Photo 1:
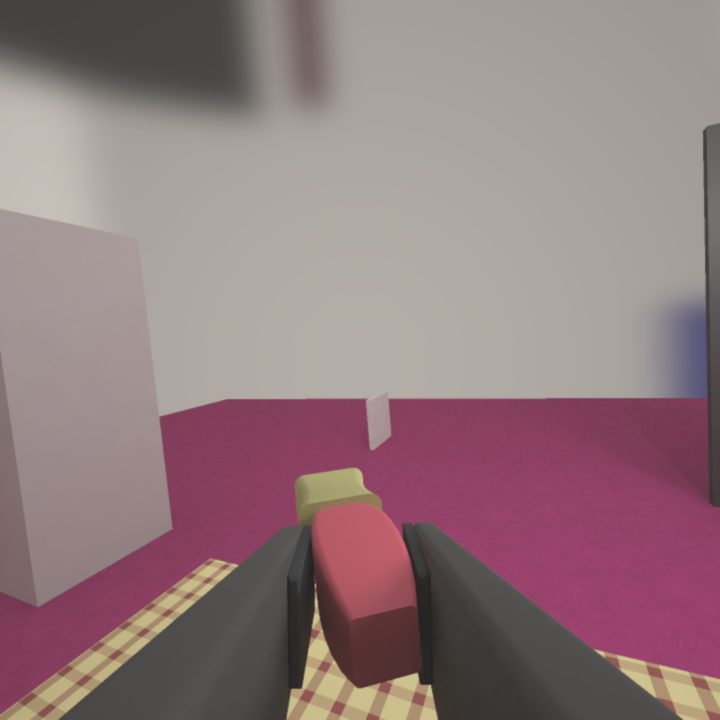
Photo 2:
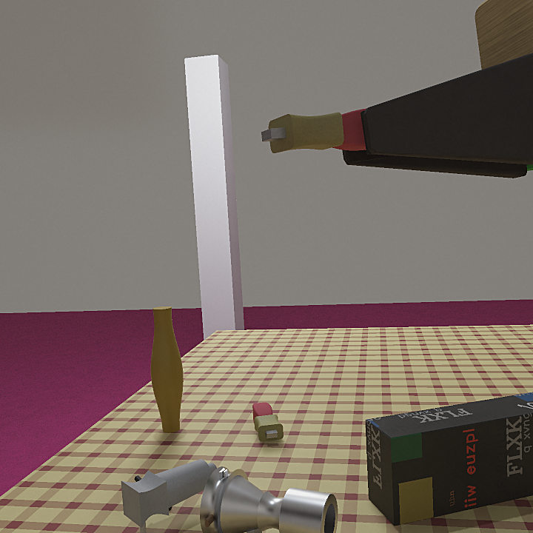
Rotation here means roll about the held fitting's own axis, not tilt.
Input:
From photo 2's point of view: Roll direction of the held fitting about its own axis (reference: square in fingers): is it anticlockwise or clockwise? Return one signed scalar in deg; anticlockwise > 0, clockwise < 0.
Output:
-4.2
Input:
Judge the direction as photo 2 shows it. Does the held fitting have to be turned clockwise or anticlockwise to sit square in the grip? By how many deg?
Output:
4.2° anticlockwise
